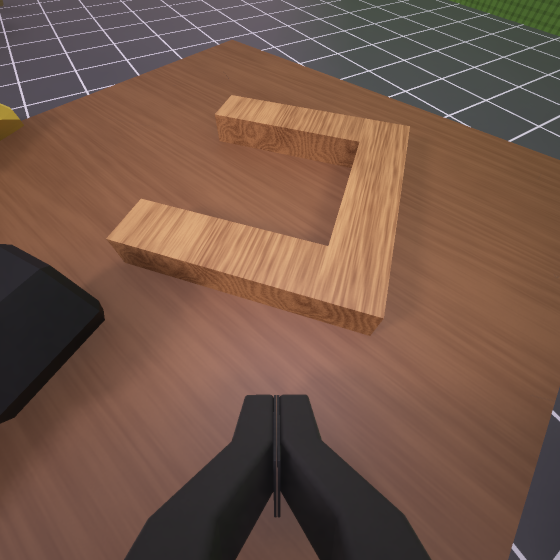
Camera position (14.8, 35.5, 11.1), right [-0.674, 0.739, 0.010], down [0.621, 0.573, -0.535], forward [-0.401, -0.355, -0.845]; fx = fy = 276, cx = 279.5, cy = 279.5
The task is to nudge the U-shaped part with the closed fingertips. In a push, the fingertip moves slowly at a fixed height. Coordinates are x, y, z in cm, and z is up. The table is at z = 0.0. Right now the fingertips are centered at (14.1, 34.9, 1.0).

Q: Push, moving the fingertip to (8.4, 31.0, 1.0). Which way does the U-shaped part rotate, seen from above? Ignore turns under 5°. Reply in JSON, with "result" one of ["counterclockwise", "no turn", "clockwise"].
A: {"result": "no turn"}
